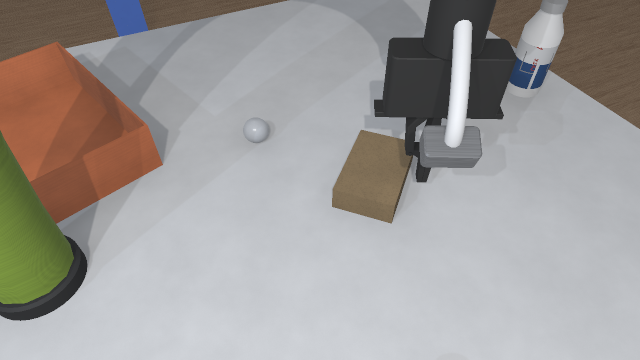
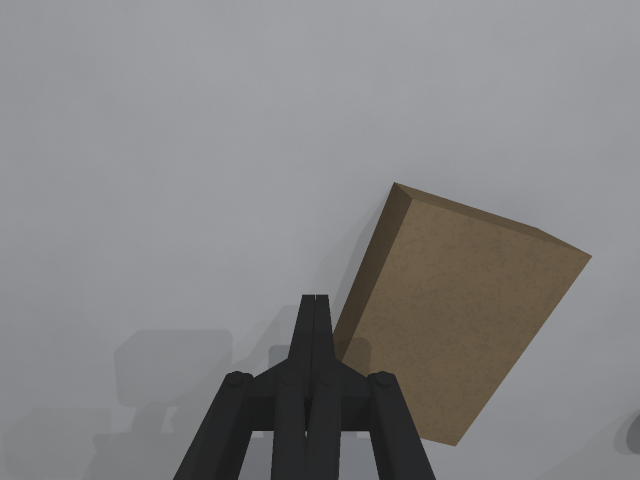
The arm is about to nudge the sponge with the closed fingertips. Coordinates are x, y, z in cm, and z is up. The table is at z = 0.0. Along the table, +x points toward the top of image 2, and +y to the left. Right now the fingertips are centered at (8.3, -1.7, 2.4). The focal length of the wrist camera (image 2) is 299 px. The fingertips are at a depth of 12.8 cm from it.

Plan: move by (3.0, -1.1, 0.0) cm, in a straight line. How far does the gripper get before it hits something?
All the way

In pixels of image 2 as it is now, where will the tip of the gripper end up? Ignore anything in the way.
(343, 242)

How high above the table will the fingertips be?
2.4 cm

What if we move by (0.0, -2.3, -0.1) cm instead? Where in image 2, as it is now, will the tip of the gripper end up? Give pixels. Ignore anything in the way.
(368, 306)

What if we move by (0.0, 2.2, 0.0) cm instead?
(264, 307)
